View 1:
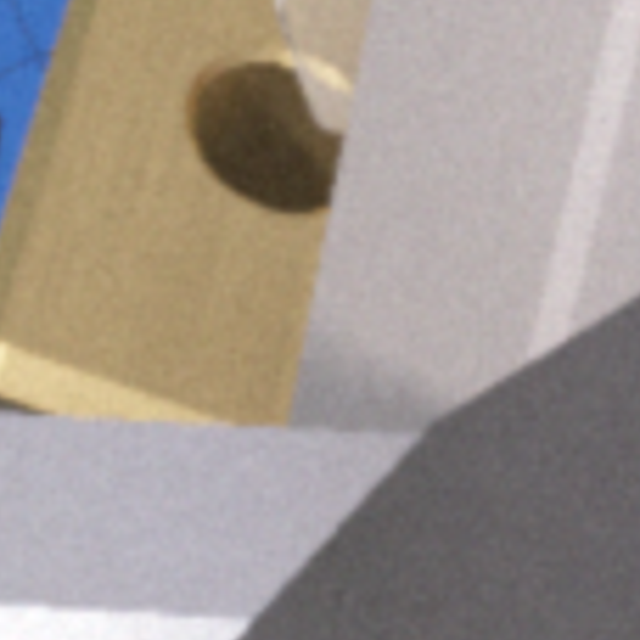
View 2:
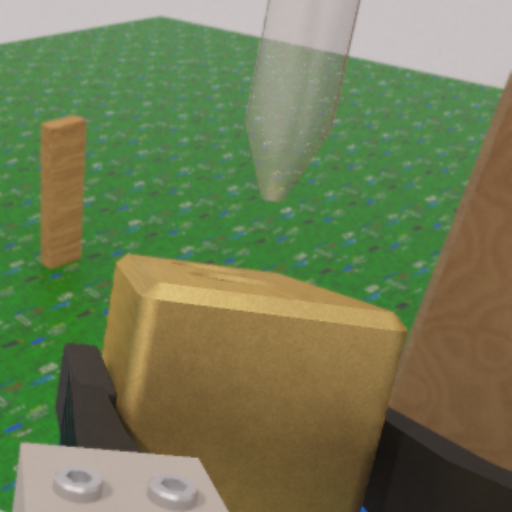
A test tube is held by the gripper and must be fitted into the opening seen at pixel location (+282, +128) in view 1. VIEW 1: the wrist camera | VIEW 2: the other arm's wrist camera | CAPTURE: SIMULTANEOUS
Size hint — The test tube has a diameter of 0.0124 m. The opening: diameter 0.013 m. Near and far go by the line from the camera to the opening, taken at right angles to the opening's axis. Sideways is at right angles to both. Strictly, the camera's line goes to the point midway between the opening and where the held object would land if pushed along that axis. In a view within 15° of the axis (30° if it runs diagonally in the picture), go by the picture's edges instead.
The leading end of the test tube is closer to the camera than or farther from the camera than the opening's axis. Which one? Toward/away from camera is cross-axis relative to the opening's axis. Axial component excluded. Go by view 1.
closer
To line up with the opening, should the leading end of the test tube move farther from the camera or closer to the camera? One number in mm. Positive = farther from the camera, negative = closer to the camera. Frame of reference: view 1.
7.7
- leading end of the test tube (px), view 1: [334, 111]
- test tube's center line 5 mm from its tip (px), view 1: [350, 69]
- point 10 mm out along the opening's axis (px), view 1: [313, 42]
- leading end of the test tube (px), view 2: [272, 200]
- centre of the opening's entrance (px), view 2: [231, 278]
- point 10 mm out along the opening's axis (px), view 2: [243, 219]
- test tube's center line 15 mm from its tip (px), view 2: [293, 96]
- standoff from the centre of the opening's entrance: 13.2 mm
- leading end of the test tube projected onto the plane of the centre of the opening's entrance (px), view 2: [255, 285]
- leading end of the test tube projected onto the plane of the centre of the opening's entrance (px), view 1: [290, 228]
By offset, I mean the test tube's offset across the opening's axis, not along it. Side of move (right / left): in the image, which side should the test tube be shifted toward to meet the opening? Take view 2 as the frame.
Left
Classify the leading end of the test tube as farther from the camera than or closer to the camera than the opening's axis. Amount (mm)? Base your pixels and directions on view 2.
7.4 mm closer
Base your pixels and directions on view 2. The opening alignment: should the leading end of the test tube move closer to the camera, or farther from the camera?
farther
